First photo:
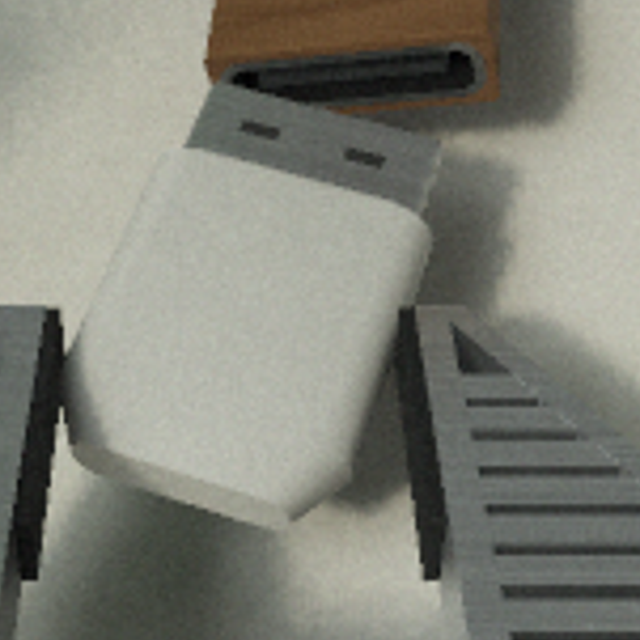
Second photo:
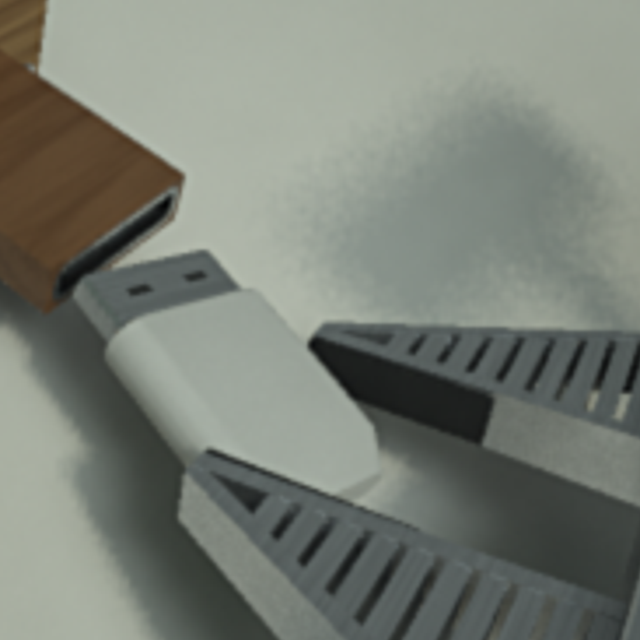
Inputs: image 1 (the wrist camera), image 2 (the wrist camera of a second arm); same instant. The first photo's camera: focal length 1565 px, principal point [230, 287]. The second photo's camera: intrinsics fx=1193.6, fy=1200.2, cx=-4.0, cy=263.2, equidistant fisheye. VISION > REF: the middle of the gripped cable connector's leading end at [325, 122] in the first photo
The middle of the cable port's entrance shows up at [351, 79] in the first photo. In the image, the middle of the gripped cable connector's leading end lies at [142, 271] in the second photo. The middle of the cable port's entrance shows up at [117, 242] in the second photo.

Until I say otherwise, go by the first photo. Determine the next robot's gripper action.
Tilt the gripped cable connector's tail end 13° right and 6° towards the camera, pivoting on its leading end. Turn it 13° counterclockwise, as seen from its tail end. Shift the gripped cable connector 2 mm right. Then push it straight in.

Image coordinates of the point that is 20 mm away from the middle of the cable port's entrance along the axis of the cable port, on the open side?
[339, 228]

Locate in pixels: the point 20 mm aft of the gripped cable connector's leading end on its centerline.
[261, 281]

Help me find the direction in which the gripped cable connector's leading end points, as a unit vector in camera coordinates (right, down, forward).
[0.33, -0.81, 0.49]

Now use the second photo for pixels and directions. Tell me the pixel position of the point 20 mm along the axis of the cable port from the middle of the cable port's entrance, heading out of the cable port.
[226, 322]

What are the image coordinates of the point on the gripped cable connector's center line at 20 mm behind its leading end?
[227, 376]

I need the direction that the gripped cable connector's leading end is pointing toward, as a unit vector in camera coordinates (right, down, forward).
[-0.50, -0.68, 0.53]

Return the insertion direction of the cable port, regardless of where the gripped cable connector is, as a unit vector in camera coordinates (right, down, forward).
[-0.71, -0.55, 0.44]

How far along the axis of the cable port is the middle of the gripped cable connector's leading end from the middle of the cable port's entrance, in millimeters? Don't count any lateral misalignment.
6 mm

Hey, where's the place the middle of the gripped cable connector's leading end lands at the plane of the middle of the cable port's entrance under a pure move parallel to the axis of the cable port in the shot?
[108, 246]

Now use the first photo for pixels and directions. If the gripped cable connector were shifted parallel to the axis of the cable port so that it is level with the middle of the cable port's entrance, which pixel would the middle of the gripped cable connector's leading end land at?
[329, 77]
